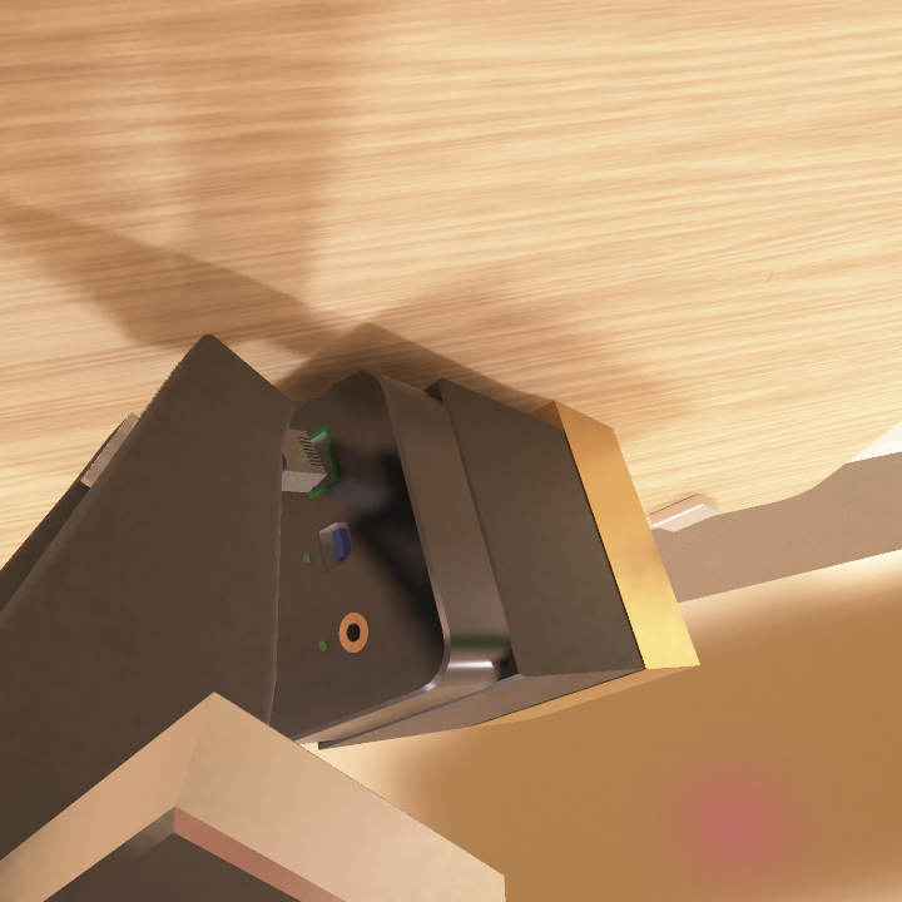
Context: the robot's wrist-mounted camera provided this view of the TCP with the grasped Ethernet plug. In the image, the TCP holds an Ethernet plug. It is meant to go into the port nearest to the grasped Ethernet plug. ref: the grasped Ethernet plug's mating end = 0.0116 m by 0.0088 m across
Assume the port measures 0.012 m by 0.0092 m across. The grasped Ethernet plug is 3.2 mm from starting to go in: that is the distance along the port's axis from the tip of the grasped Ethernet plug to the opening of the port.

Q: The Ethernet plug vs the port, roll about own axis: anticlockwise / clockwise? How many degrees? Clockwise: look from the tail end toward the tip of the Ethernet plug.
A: 11.9 degrees anticlockwise

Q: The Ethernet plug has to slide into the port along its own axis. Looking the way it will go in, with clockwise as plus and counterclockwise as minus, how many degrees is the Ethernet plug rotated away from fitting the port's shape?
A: -11.9°

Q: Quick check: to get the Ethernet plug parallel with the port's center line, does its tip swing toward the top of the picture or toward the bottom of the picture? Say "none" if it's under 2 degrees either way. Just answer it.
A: down

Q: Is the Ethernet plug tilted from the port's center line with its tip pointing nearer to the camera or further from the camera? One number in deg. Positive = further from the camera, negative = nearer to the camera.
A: 3.7

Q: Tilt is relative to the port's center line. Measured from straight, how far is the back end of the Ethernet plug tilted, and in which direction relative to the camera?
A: 3.7°, toward the camera
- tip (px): (307, 461)
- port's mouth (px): (319, 462)
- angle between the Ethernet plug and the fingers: 47.7 degrees
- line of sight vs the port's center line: 46.6 degrees
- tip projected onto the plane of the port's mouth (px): (318, 464)
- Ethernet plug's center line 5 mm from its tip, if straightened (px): (290, 457)
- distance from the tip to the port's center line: 0.5 mm
